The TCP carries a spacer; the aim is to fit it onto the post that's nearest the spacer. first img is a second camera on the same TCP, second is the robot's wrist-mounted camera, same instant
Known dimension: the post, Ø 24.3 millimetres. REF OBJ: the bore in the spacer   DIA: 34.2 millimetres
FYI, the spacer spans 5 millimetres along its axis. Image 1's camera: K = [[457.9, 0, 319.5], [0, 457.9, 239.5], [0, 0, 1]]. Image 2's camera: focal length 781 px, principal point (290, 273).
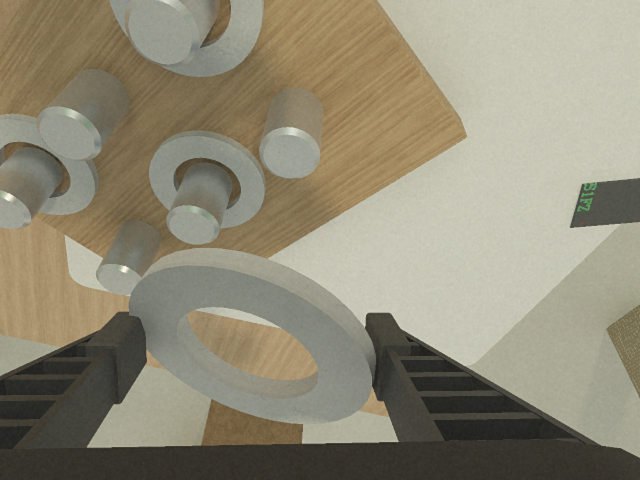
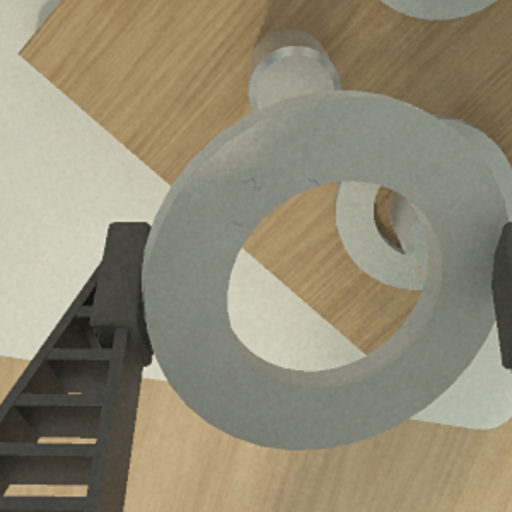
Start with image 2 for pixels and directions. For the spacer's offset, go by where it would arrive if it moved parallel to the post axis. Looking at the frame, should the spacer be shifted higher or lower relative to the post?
Higher
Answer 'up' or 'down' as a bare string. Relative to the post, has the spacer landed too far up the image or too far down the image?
down
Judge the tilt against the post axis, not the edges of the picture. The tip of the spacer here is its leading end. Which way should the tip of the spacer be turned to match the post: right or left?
Right
